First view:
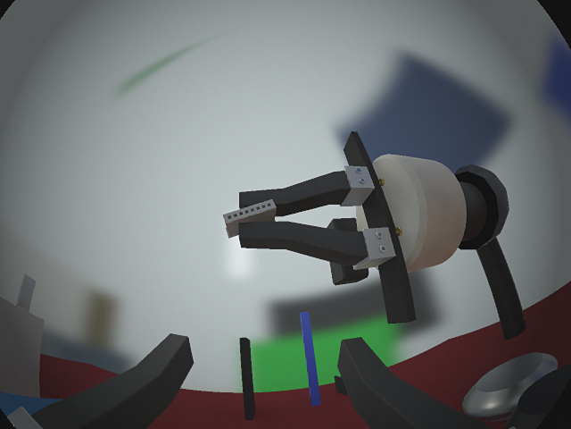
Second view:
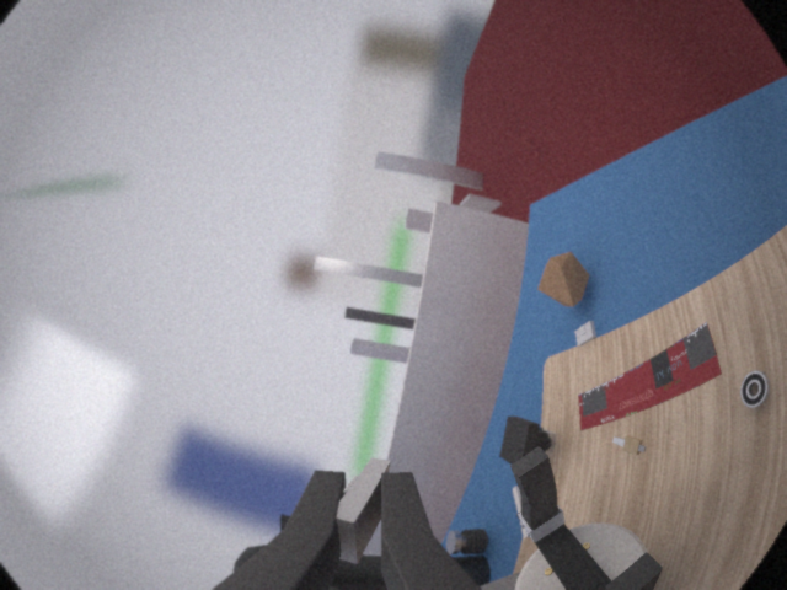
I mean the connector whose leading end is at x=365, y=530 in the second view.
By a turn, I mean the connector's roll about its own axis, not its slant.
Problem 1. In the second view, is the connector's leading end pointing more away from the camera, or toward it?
away

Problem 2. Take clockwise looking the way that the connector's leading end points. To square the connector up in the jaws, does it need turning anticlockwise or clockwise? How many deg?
18 deg anticlockwise

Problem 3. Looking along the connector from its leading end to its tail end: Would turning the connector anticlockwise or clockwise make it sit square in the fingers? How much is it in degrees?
18 deg clockwise
